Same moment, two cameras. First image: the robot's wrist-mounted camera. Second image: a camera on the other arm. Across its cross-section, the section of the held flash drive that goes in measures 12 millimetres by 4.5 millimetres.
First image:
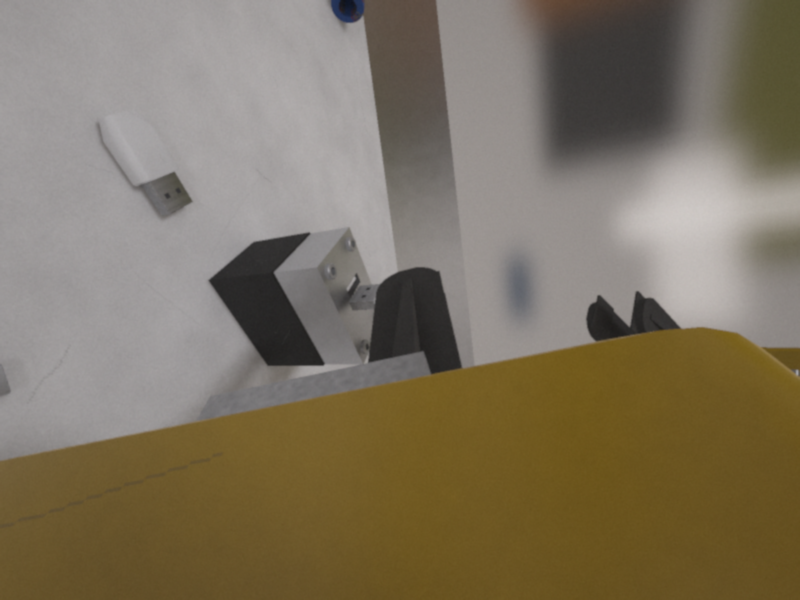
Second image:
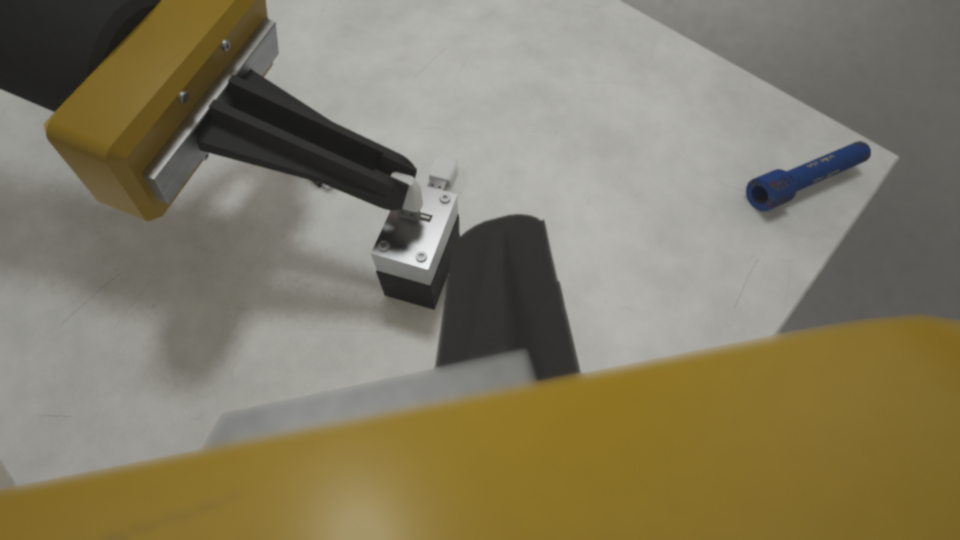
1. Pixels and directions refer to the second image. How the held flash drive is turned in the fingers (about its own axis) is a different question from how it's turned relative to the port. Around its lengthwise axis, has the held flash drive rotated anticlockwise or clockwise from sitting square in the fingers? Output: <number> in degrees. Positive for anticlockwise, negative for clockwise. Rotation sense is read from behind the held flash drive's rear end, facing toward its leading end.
0
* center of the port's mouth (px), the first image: (353, 285)
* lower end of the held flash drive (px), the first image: (355, 297)
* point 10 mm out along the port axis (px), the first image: (374, 283)
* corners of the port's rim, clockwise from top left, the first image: (356, 272), (360, 281), (350, 298), (346, 289)
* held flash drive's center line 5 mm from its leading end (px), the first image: (366, 297)
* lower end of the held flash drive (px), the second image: (409, 216)
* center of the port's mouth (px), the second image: (420, 216)
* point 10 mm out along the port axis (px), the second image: (419, 205)
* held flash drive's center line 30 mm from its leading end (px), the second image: (402, 182)
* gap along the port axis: 0.0019 m
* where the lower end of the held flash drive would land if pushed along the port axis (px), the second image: (410, 218)
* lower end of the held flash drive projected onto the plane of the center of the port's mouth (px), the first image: (351, 298)
